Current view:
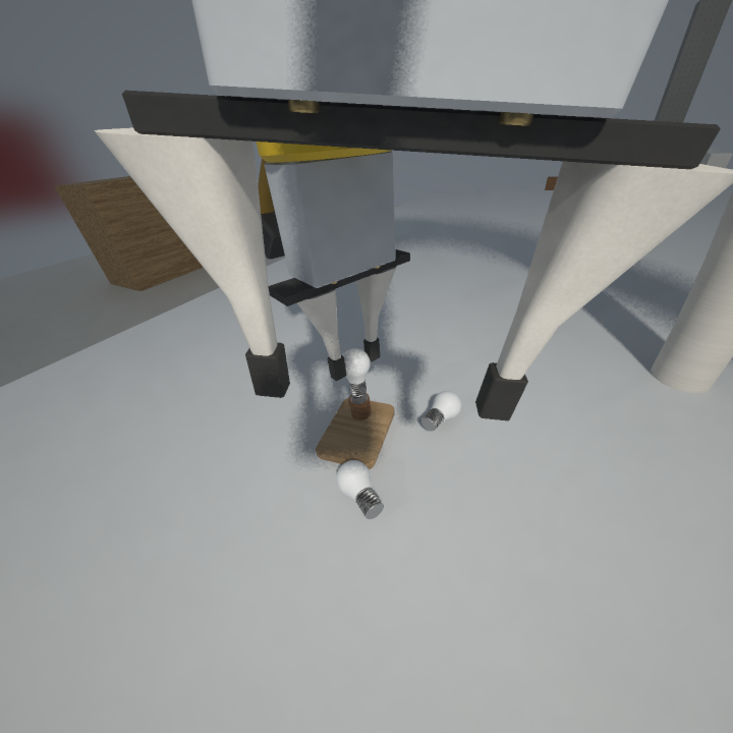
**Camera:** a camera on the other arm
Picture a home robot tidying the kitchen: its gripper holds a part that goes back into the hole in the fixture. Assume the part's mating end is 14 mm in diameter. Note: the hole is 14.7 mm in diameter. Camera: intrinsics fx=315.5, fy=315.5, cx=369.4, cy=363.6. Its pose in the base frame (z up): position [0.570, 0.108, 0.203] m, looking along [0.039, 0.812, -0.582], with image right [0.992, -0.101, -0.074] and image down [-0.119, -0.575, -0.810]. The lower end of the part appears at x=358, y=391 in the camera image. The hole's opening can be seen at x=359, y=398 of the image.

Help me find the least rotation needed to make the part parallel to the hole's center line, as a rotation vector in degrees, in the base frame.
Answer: [0, 0, 0]
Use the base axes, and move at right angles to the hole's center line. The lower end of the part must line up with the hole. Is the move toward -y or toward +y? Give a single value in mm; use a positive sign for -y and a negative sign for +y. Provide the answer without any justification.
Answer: 0
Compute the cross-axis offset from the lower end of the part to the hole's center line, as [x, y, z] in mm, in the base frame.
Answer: [-0.1, 0.1, 0.0]
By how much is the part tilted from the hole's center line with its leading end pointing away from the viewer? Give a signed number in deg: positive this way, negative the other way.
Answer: 0
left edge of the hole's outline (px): x=350, y=399
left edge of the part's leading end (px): x=350, y=392
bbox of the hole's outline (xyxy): [350, 392, 367, 404]
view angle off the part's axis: 50°
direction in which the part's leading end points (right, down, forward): [0.08, 0.81, 0.58]
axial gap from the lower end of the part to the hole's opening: 7 mm
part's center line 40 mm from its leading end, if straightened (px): x=353, y=352
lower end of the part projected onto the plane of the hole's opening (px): x=359, y=398
